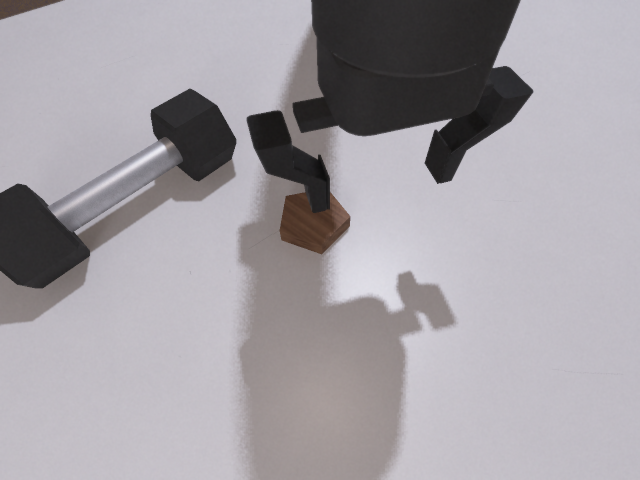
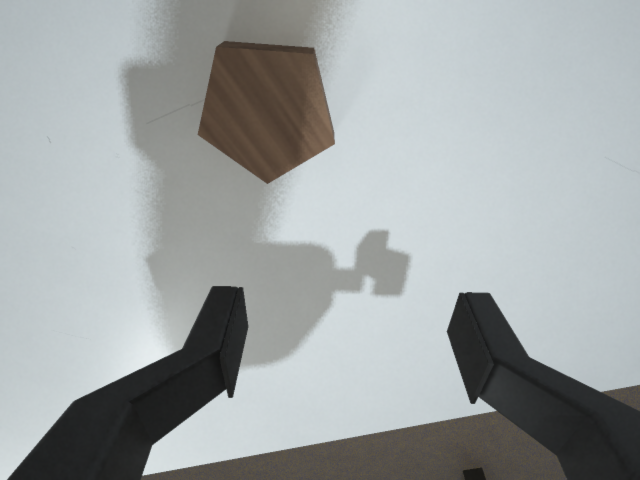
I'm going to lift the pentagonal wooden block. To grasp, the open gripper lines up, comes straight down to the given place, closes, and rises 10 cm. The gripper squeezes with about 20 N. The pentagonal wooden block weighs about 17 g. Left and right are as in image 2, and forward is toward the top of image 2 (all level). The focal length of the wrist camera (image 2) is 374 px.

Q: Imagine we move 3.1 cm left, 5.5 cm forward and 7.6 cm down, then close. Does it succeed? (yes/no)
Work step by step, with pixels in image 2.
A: Open fingertips: (186, 71) and (351, 75)
Their height above the table: 0.3 cm
Way in: clear.
The fingers overlap it by 1.1 cm from their tips.
Width at the pads: 4.6 cm
Once gripped, the pads press on it about 20° from head-on.
Weight: about 17 g
Center of mass: (268, 112), 1.4 cm horizontally from the middle of where it's gripped
The pads can hold that.
Answer: yes
